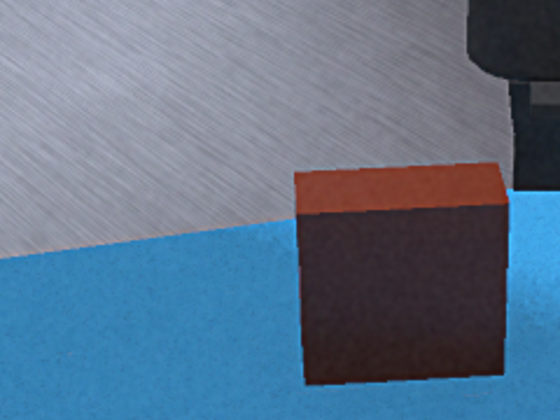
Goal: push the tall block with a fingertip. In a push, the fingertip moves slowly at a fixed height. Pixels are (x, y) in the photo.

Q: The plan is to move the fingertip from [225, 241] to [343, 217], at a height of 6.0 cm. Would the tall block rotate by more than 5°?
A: No
